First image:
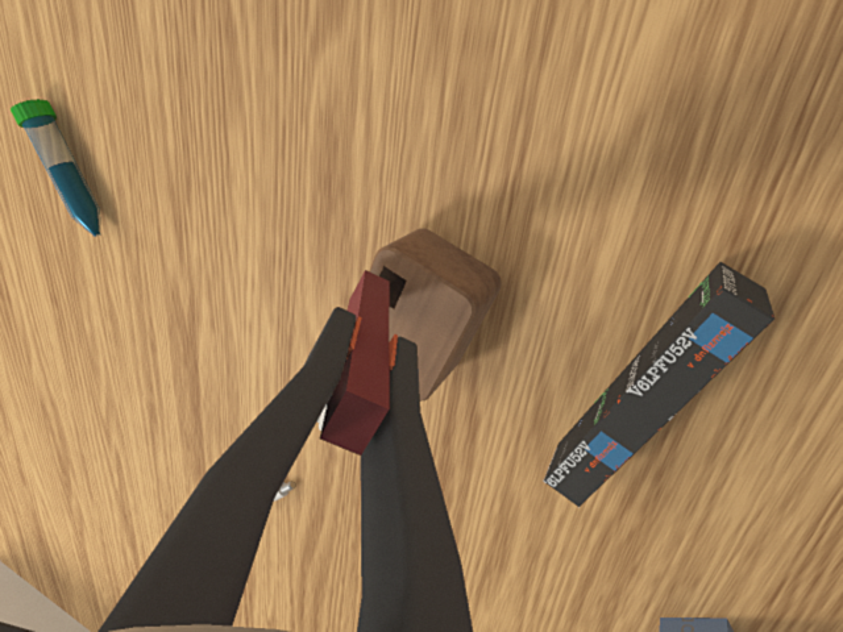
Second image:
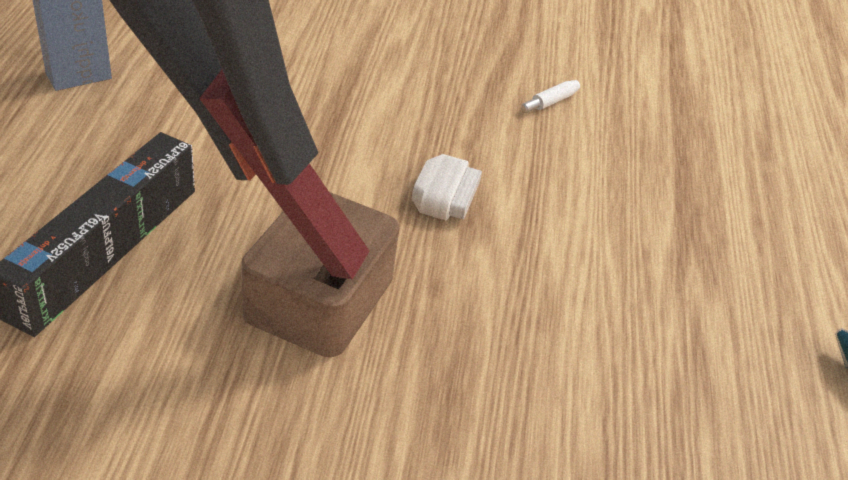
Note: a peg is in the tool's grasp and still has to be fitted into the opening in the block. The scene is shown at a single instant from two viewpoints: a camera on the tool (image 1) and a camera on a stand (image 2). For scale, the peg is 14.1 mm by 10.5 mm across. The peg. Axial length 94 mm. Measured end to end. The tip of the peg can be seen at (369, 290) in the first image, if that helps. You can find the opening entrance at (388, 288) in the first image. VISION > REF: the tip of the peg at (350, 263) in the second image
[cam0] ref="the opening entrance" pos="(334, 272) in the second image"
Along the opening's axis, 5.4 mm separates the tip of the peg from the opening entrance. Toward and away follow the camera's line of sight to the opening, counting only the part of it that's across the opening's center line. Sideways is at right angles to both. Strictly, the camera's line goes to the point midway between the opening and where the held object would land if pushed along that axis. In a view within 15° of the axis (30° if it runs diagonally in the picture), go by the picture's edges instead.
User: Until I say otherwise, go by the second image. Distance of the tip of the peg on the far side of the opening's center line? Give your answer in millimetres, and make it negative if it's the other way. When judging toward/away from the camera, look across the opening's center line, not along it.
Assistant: 0.1
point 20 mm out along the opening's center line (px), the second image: (337, 235)
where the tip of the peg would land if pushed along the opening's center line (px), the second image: (349, 273)

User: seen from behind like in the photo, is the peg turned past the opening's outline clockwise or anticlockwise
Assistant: clockwise

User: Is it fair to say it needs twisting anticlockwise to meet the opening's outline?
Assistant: Yes
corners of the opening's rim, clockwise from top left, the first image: (383, 266), (406, 280), (394, 309), (372, 295)

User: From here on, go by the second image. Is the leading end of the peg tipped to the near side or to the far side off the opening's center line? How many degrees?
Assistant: 3 deg to the far side

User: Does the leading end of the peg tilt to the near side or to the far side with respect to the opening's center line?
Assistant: far side
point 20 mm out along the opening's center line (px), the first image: (362, 305)
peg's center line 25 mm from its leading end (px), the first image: (366, 313)

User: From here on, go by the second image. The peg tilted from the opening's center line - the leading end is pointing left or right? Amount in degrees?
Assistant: 30 deg right
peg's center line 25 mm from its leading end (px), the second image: (321, 221)
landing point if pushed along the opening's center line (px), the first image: (376, 286)

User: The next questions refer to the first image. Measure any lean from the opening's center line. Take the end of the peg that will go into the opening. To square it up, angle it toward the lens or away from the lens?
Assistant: Toward the lens
